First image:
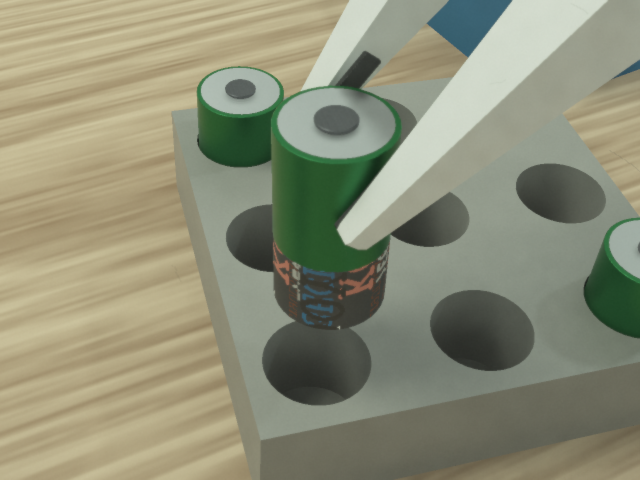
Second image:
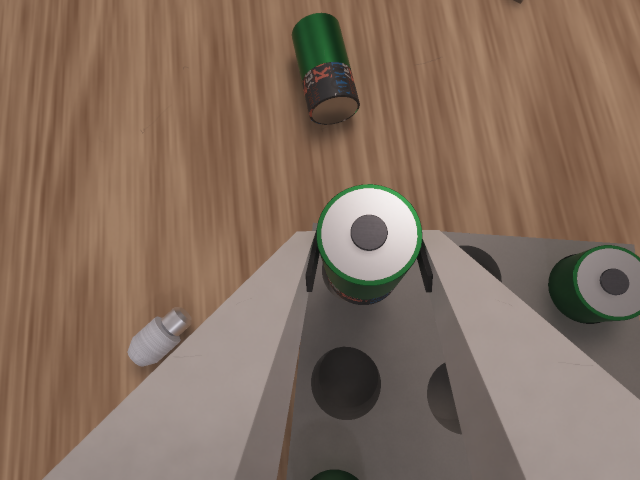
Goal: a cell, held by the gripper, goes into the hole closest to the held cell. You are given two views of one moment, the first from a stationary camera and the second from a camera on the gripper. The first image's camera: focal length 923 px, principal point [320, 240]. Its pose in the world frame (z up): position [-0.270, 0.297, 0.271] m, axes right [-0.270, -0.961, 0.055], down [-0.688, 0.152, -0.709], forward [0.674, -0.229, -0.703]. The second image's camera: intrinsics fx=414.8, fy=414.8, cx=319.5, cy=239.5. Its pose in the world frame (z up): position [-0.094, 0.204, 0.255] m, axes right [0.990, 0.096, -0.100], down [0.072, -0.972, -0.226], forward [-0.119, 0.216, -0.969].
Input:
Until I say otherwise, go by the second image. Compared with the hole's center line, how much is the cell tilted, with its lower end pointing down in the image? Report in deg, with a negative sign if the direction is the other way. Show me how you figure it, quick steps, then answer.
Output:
Lower end at [362, 268]
50 mm back along its center line: [367, 241]
If it were straight, that would be at [362, 245]
The difference has a component of 3.3 px up in the image
At about 2.9 px/mm, that's 3.3 / 2.9 = 1.1 mm
Its upper end leans asin(1.1 / 50) = 1° that way, so its lower end points down in the image
=> 1
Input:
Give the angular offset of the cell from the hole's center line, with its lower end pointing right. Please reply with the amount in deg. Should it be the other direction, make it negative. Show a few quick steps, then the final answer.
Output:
Lower end at [362, 268]
50 mm back along its center line: [367, 241]
If it were straight, that would be at [362, 245]
The difference has a component of 4.6 px right
At about 2.99 px/mm, that's 4.6 / 2.99 = 1.5 mm
Its upper end leans asin(1.5 / 50) = 2° that way, so its lower end points left
=> -2
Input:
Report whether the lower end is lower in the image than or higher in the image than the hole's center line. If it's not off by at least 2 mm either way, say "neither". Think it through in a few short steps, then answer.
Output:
Lower end at [362, 268], hole at [354, 269]
Gap along the axis ≈ 27.6 mm
Pushed straight in, it lands at [362, 277]
Its miss has a component of 7.6 px down in the image
Scale that way ≈ 1.91 px/mm
Offset = 7.6 / 1.91 = 4.0 mm
=> Lower
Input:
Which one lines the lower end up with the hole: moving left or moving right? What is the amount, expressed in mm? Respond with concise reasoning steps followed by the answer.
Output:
Lower end at [362, 268], hole at [354, 269]
Gap along the axis ≈ 27.6 mm
Pushed straight in, it lands at [362, 277]
Its miss has a component of 8.1 px right
Scale that way ≈ 1.93 px/mm
Offset = 8.1 / 1.93 = 4.2 mm
=> 4.2 mm left
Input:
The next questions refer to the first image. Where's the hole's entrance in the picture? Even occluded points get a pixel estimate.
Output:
[316, 360]
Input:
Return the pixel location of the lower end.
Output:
[329, 288]
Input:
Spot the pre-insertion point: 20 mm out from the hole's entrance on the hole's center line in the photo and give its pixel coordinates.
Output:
[320, 318]
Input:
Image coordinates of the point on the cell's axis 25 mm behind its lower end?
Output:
[331, 226]
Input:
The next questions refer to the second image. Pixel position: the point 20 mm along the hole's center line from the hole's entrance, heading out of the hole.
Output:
[353, 263]
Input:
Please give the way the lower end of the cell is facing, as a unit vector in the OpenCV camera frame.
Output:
[0.07, 0.25, 0.97]
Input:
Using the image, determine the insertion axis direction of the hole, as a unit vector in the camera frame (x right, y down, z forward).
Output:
[0.10, 0.23, 0.97]
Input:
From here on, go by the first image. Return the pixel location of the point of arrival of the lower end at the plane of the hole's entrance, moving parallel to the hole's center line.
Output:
[323, 347]
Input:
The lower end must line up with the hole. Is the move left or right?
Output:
Left
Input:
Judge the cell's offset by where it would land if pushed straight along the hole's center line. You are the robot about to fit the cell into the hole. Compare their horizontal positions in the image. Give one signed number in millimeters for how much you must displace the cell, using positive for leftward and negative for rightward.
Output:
+1.8 mm
